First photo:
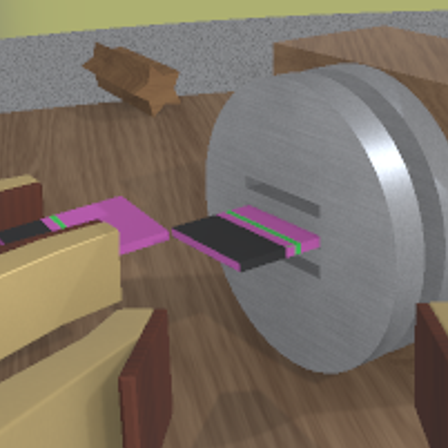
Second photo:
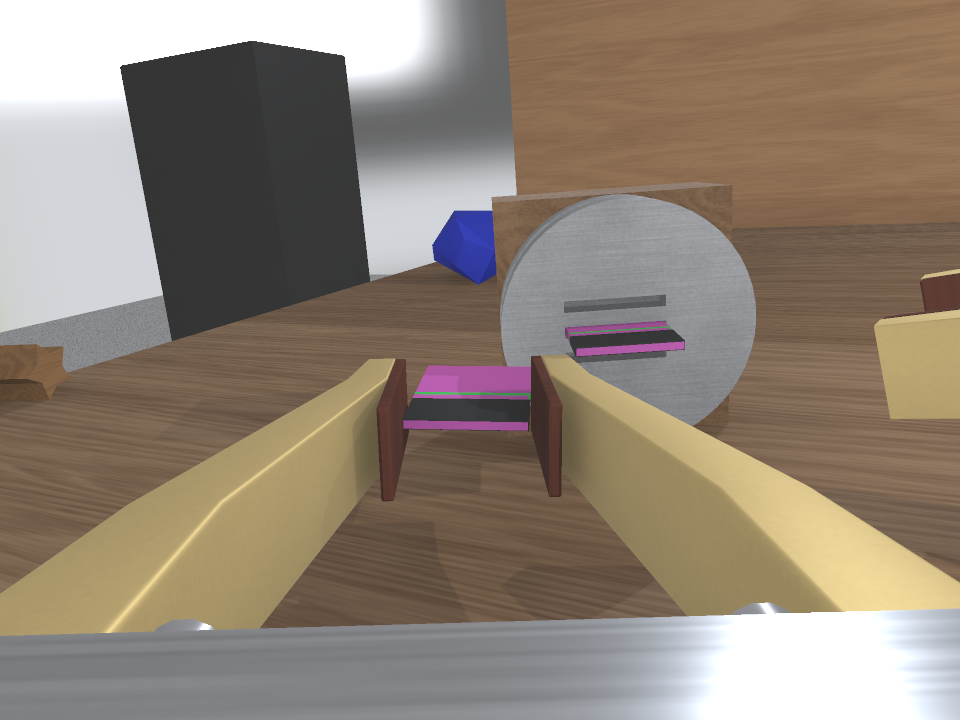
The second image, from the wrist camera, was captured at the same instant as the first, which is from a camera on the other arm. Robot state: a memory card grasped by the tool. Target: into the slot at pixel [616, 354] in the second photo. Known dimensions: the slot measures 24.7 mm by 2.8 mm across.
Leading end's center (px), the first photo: (145, 216)
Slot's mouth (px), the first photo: (282, 254)
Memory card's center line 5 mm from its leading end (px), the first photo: (125, 222)
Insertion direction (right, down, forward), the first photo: [0.77, -0.28, 0.56]
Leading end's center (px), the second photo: (480, 370)
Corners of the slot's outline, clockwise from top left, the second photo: (565, 352), (666, 346), (666, 357), (566, 363)
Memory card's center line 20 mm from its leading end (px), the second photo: (471, 402)
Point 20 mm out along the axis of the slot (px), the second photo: (631, 377)
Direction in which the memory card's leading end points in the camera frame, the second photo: [0.09, -0.31, 0.95]
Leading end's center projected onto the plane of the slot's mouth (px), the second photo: (480, 355)
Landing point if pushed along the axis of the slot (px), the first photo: (193, 203)
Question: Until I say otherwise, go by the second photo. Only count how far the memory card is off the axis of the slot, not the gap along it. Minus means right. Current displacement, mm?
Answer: 32.0 mm
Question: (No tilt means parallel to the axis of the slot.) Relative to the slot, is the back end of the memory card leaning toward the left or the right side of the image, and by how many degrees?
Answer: Toward the left side, 5 degrees
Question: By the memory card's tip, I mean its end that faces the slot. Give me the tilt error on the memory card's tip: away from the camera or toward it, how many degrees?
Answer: Toward the camera, 2°
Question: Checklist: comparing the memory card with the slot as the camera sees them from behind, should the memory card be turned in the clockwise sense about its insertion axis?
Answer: No
